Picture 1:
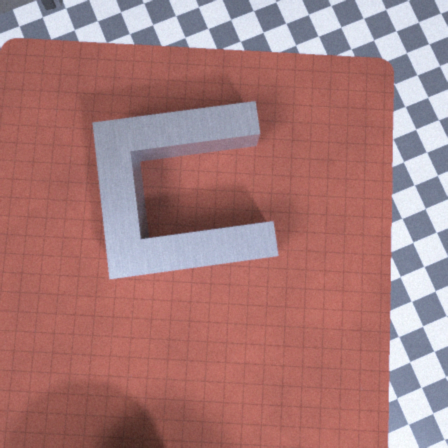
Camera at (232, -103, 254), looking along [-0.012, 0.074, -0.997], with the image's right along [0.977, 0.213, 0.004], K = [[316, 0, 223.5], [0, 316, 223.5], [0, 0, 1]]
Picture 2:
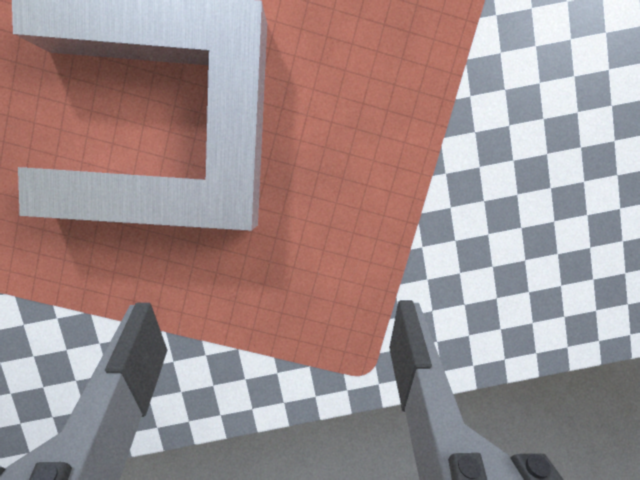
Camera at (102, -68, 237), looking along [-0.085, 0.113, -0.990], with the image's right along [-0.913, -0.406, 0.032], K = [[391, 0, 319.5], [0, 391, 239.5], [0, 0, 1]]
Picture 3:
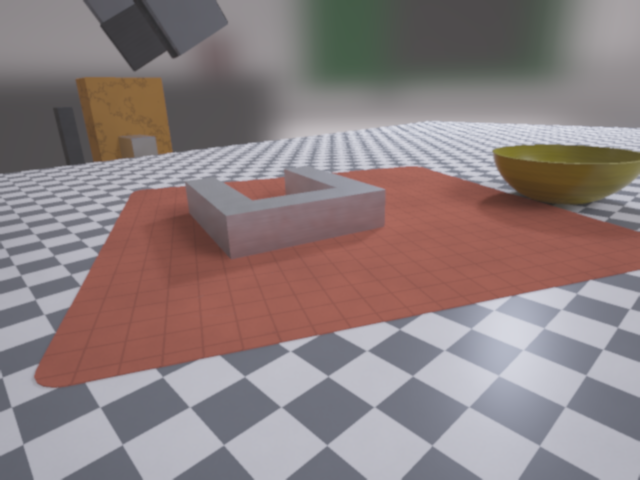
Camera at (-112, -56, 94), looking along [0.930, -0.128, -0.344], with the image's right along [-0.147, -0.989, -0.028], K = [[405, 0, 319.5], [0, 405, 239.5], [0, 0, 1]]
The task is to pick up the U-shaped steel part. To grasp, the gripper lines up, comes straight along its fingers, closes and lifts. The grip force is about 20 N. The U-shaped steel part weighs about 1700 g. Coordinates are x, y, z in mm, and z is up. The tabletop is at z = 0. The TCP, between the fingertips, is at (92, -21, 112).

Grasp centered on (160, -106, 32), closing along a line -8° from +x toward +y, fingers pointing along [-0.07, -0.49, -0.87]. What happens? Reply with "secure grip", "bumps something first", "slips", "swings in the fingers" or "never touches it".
bumps something first
